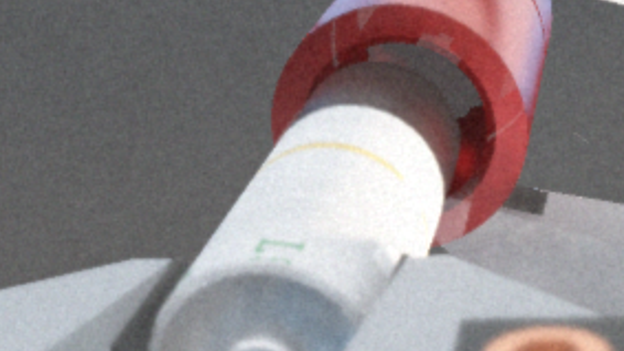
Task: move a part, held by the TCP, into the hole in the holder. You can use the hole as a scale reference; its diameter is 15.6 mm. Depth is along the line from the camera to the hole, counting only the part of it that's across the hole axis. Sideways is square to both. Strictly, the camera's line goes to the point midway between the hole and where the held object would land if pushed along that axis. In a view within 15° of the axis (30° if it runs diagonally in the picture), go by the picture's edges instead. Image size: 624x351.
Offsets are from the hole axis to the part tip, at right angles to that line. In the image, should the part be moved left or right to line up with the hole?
Right

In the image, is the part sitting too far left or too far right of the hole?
Left

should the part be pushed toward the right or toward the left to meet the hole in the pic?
toward the right

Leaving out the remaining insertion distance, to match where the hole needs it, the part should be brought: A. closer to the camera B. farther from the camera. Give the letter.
A

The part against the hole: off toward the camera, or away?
away

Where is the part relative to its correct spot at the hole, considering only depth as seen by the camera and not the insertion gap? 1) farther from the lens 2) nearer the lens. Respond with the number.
1
